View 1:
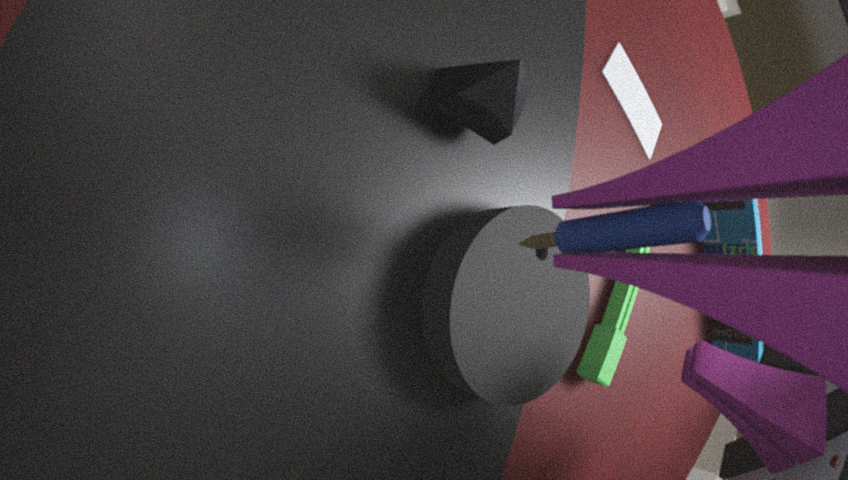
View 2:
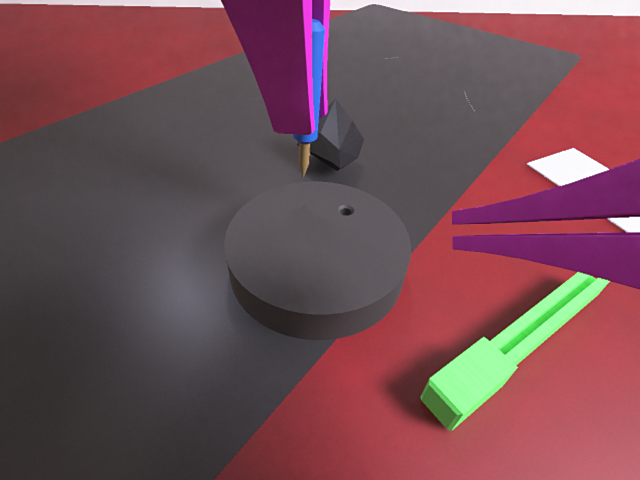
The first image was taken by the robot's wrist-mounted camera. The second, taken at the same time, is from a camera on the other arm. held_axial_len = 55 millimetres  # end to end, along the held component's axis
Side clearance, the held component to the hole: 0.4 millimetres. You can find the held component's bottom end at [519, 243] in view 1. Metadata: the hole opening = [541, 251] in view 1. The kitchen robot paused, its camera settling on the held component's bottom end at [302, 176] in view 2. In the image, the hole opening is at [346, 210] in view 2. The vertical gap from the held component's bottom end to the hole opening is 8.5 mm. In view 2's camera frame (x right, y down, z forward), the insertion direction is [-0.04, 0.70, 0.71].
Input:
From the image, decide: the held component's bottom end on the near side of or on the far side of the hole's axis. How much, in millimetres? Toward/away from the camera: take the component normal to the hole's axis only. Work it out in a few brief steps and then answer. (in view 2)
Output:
View 2: tip at [302, 176], hole at [346, 210]
View 1: tip at [519, 243], hole at [541, 251]
Let g be the gap along the axis, d the offset away from view 2's camera, and s the offset to the right in view 2
s ≈ -17.8 mm
In view 2 it looks 11.4 mm out along the axis: 0.76 g + 0.65 d + 0.05 s = 11.4
In view 1 it looks -2.0 mm across the axis (down is positive): -0.94 d - 0.35 s = -2.0
Solving: g = 8.7 mm, d = 8.8 mm
Answer: Far side, 8.8 mm
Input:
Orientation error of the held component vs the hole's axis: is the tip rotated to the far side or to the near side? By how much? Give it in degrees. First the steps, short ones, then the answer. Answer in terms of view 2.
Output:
If it were straight, the held component would be seen about 54° from end-on
It's seen about 59° from end-on
Its tail end leans 59 - 54 = 5° to the far side, so its tip points to the near side
Answer: Near side, 5 degrees
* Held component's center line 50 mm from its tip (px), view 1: [683, 221]
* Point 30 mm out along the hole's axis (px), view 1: [618, 252]
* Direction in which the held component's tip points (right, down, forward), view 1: [-0.53, 0.09, 0.84]
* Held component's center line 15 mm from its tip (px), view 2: [304, 141]
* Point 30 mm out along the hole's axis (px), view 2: [353, 143]
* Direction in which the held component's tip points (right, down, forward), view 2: [-0.07, 0.76, 0.65]
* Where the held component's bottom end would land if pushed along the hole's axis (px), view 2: [302, 193]
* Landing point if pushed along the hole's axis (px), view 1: [499, 243]
